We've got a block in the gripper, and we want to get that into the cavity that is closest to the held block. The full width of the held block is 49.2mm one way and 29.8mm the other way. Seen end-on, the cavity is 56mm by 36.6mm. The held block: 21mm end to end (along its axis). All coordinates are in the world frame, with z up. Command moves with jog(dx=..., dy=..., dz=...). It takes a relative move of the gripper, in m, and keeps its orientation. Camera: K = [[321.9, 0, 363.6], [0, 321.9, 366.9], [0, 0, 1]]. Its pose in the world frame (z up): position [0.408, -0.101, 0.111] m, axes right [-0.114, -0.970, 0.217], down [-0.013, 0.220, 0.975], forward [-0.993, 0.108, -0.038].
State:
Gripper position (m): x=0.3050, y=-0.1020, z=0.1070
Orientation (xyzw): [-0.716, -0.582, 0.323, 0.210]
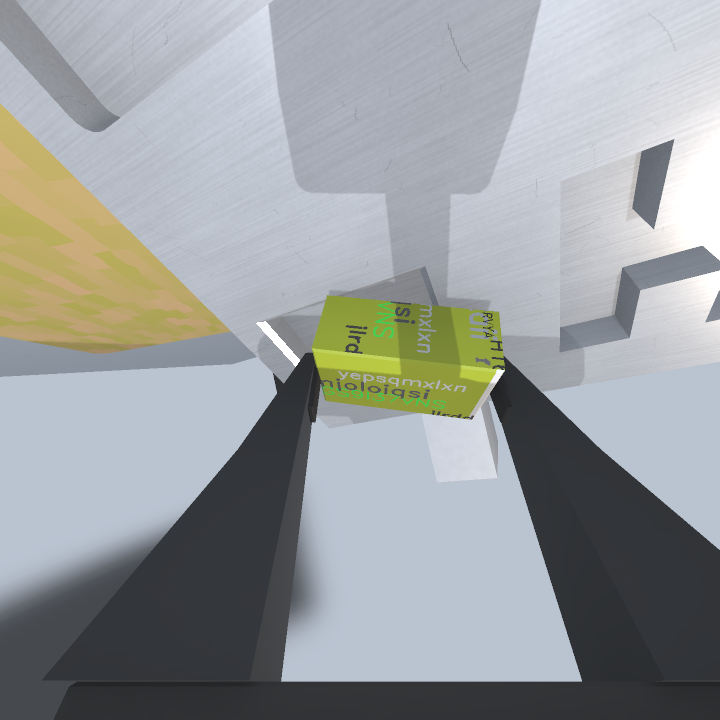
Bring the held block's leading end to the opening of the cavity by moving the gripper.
jog(dx=-0.0075, dy=0.0164, dz=-0.0025)
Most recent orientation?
[-0.716, -0.582, 0.323, 0.210]
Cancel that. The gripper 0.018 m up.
jog(dx=0.0000, dy=0.0000, dz=0.0180)
